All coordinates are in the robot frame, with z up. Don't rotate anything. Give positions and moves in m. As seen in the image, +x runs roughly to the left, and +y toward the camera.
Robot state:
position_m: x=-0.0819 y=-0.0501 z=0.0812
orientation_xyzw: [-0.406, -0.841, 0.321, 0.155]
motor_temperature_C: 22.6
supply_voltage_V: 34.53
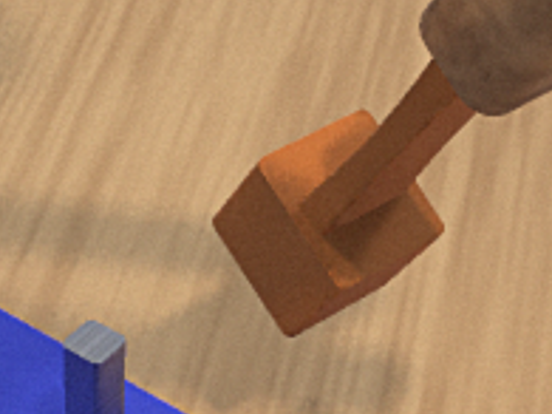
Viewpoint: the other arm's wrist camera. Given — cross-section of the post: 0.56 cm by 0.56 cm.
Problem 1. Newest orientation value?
[-0.406, -0.841, 0.321, 0.155]

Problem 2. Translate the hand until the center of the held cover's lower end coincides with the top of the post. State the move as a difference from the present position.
x=0.0214 y=0.0143 z=-0.0045

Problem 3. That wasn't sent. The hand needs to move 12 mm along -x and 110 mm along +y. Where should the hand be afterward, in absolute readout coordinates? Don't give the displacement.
x=-0.0939 y=0.0599 z=0.0812
